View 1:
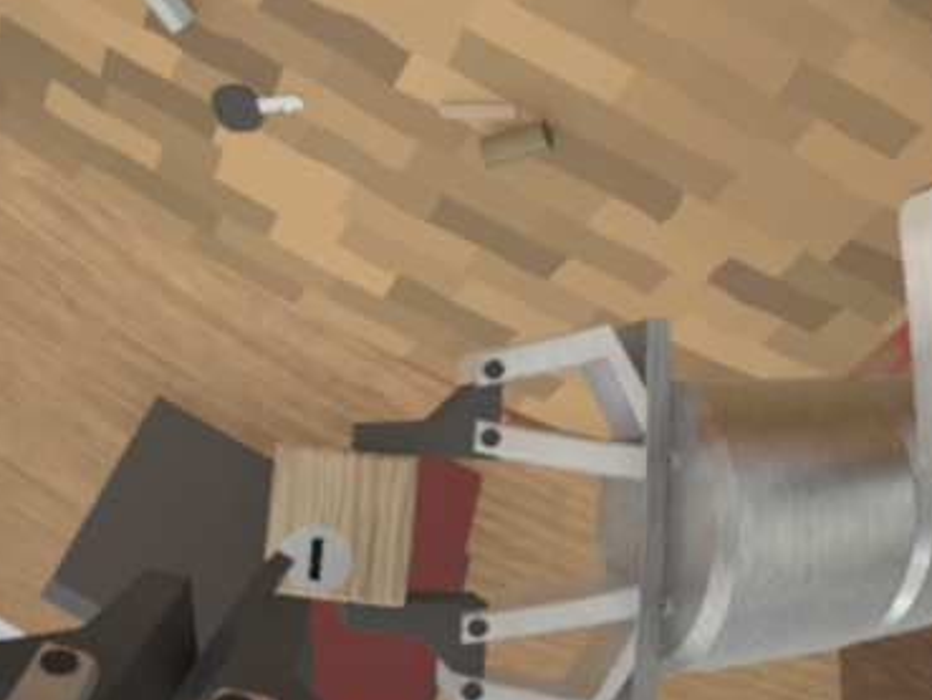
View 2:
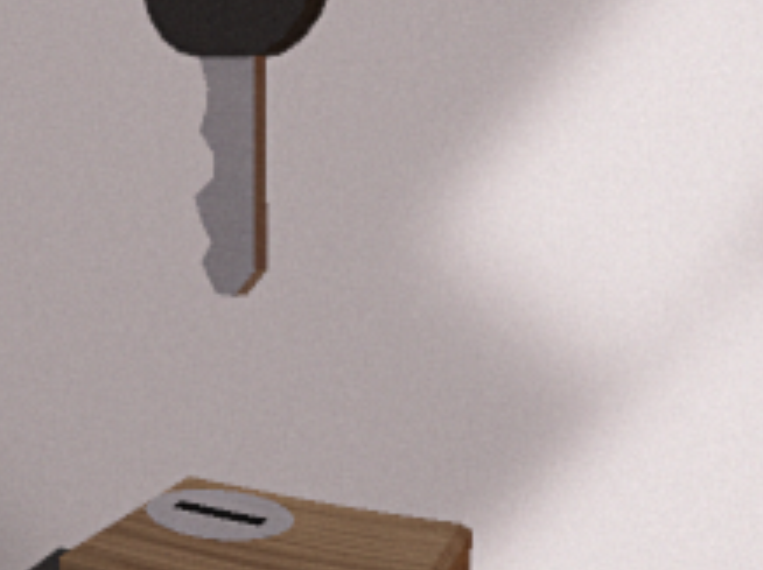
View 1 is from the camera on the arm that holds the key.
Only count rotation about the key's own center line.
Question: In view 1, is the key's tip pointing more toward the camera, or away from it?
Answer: away

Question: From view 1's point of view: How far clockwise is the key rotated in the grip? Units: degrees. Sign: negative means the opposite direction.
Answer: 25
